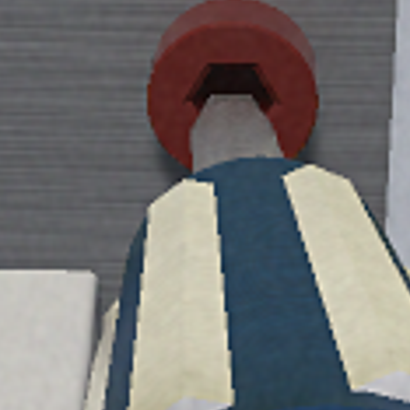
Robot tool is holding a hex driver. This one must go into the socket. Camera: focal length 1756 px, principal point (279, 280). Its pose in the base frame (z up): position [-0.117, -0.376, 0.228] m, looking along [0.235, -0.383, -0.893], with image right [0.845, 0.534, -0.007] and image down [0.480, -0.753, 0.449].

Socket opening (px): (232, 104)
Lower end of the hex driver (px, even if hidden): (230, 128)
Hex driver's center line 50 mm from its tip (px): (246, 216)
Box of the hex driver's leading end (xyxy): [198, 98, 262, 157]
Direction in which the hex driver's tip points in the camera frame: [-0.05, -0.23, 0.97]
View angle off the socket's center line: 21 degrees
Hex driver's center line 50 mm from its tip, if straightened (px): (211, 355)
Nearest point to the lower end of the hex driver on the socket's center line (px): (230, 126)
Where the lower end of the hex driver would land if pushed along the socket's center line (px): (232, 105)

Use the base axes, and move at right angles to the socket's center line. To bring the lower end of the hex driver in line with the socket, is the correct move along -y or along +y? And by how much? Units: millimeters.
0 mm

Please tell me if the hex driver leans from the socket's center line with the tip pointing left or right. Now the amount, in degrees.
Left, 2 degrees

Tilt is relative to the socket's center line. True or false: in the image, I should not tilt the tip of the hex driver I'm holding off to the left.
True

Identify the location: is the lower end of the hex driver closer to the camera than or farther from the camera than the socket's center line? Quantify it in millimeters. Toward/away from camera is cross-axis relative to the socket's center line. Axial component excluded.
0 mm

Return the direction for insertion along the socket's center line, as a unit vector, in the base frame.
[0.00, 0.00, -1.00]

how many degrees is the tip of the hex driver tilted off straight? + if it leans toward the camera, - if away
-14°

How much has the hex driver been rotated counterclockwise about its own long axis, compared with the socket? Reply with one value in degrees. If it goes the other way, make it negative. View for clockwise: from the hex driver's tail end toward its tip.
0

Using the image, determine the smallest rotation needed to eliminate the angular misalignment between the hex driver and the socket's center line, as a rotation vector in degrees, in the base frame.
[13, 4, 0]

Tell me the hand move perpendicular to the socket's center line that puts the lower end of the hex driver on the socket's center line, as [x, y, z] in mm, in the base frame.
[-0.1, 0.1, 0.0]
